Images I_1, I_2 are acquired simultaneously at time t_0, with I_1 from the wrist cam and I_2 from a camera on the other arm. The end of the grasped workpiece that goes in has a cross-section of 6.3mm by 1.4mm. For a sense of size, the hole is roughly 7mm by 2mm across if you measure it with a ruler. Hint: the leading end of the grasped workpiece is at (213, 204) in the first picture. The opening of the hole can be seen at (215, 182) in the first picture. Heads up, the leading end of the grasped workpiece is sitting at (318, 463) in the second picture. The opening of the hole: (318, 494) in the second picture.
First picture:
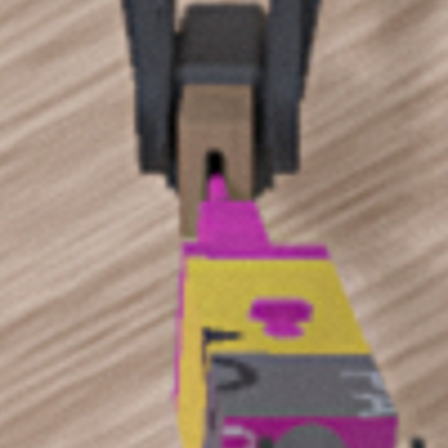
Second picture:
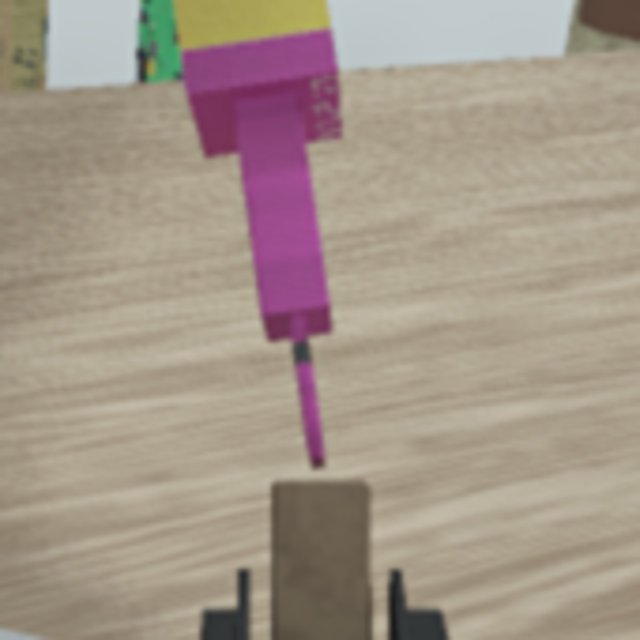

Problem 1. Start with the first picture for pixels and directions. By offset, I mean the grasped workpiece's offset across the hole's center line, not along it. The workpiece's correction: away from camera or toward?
Toward the camera.
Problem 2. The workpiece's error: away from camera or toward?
Away from the camera.
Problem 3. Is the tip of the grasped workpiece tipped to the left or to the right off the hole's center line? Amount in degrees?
Left, 7°
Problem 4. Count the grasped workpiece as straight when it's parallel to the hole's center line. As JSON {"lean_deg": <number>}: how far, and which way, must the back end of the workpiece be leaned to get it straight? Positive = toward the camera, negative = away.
{"lean_deg": -2}
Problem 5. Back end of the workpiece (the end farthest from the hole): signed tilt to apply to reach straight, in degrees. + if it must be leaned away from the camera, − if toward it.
2°
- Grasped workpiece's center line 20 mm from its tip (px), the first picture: (237, 284)
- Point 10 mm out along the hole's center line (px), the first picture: (211, 222)
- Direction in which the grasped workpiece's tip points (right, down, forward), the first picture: [-0.13, -0.35, 0.93]
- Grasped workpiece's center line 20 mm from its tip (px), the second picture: (282, 214)
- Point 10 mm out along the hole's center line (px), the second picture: (316, 364)
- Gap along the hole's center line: 0.0026 m
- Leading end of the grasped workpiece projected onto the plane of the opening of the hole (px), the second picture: (318, 497)
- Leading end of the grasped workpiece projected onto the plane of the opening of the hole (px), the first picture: (214, 194)
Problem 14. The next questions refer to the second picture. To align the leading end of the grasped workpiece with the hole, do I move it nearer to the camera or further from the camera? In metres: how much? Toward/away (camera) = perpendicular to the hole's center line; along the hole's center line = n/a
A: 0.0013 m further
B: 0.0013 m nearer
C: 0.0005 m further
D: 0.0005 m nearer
B
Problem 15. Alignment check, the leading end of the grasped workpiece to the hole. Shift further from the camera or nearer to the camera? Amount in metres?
Nearer, 0.0013 m
